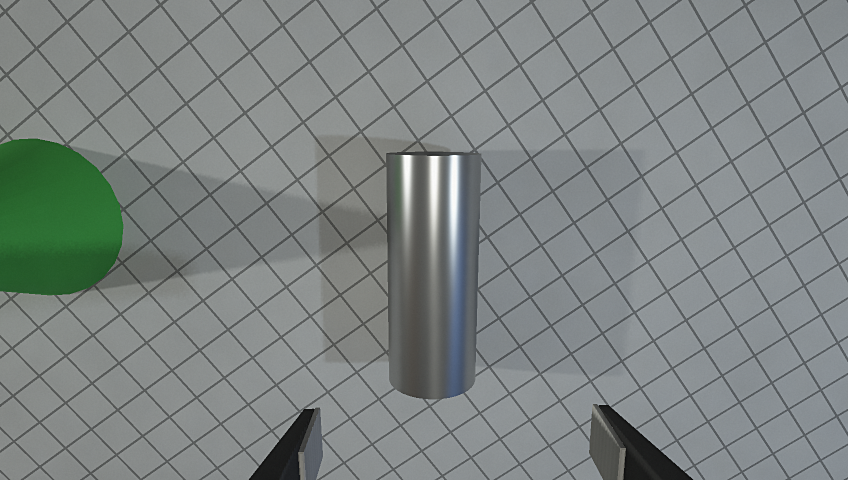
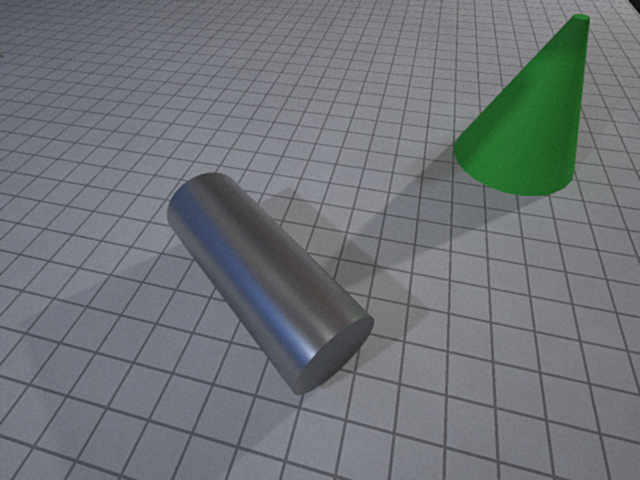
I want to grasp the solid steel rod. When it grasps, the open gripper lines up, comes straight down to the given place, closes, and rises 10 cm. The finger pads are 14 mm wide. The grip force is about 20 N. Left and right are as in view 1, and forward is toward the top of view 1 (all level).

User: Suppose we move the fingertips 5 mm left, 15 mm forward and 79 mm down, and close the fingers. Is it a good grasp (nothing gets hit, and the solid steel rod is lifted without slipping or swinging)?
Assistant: No.

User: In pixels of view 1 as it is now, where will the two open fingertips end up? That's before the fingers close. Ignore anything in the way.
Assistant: [346, 284] and [516, 282]
